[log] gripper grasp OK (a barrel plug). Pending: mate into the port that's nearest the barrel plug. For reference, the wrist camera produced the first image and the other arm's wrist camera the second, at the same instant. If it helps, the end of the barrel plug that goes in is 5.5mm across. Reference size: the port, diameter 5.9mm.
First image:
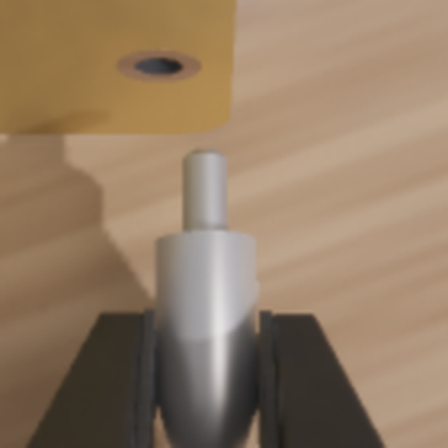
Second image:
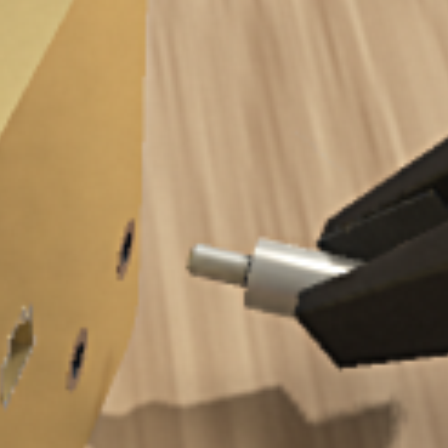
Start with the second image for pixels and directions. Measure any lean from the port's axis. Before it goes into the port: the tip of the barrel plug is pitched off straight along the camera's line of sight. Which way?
Toward the lens
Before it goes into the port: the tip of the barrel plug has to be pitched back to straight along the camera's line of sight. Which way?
Away from the lens
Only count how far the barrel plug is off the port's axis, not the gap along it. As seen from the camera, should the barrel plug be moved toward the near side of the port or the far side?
near
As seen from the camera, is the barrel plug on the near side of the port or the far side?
far
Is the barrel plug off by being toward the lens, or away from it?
Away from the lens, 6.8 mm.
